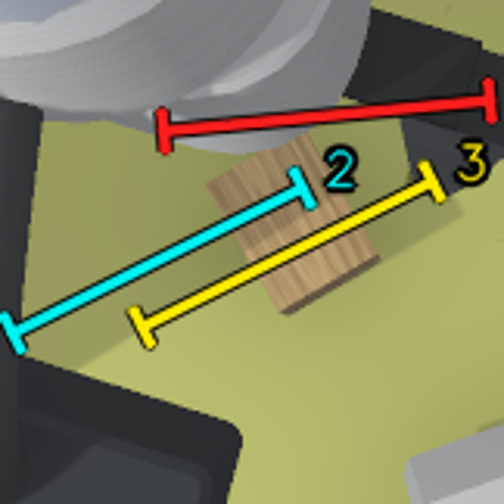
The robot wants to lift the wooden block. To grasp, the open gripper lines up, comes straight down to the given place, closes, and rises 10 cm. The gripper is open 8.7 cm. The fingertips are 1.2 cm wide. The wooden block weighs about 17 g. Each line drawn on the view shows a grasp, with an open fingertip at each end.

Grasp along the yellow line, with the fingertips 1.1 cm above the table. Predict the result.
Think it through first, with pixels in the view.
Open fingertips: (142, 327) and (432, 181)
Way in: clear.
The fingers overlap it by 1.4 cm from their tips.
Width at the pads: 2.9 cm
Once gripped, the pads press on it head-on.
Weight: about 17 g
Center of mass: (295, 223), 0.6 cm horizontally from the middle of where it's gripped
The pads can hold that.
Answer: It's held firmly, and lifts cleanly.
